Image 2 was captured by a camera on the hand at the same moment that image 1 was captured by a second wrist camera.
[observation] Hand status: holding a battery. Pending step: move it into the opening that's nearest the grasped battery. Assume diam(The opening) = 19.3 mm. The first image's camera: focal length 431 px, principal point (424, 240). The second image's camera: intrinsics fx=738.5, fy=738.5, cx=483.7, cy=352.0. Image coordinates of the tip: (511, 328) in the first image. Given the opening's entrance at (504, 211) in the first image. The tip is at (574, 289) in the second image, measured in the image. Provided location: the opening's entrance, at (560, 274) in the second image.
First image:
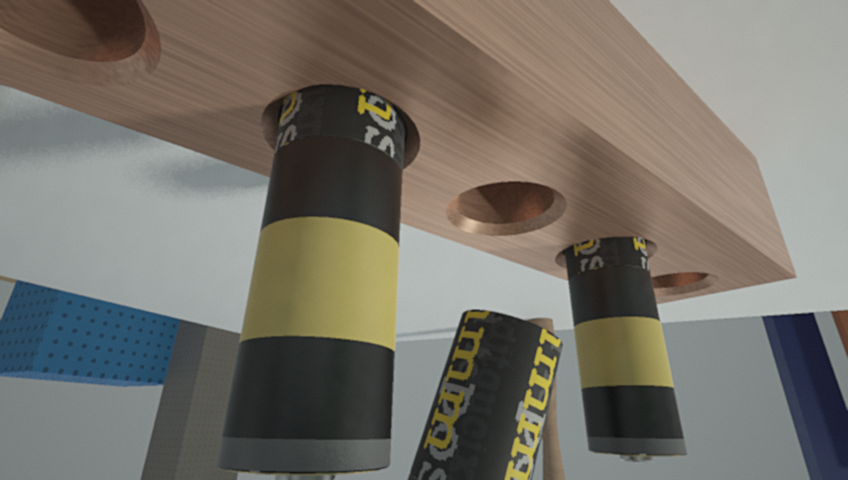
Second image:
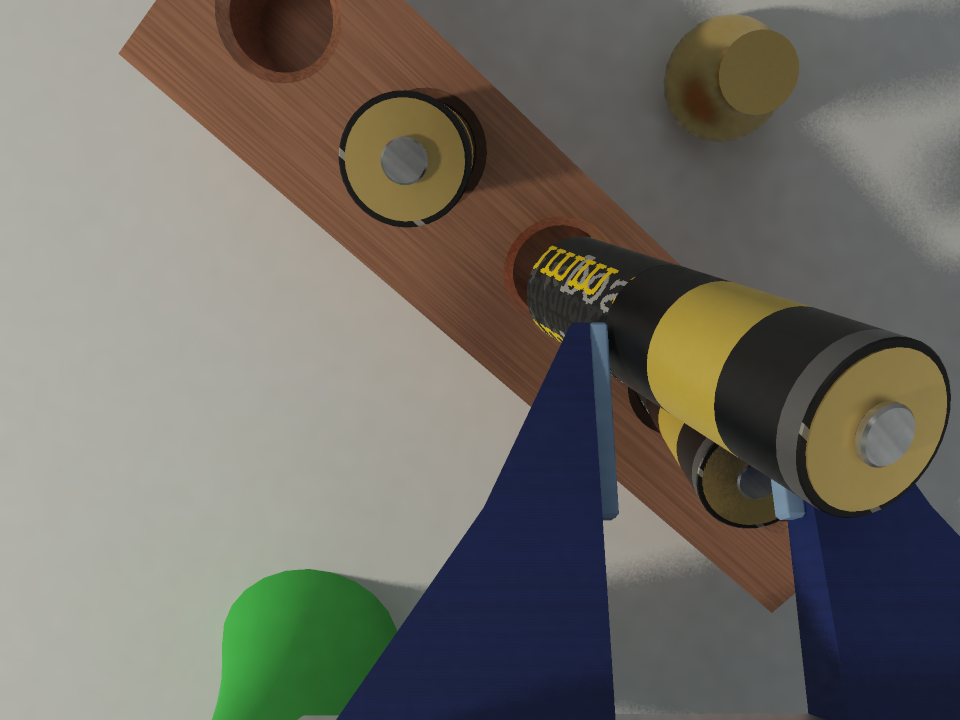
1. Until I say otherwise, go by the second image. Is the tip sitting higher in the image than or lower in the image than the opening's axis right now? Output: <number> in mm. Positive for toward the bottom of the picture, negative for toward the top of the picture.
-2
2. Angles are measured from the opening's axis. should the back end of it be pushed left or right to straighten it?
left
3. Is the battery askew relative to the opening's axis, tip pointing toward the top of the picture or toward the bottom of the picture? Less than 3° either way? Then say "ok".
ok
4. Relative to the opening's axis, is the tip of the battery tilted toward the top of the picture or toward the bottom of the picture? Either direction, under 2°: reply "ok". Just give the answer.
ok
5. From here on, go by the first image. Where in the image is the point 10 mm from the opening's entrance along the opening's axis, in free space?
(508, 259)
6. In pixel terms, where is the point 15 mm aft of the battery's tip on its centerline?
(487, 413)
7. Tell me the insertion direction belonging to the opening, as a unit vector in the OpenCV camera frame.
[0.02, -0.92, 0.40]
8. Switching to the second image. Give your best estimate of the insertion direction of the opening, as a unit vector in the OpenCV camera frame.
[-0.01, -0.29, 0.96]
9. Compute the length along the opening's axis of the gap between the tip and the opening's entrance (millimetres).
23 mm
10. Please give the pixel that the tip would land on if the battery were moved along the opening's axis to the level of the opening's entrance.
(561, 265)
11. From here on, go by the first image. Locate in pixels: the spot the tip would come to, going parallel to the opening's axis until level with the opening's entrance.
(504, 215)
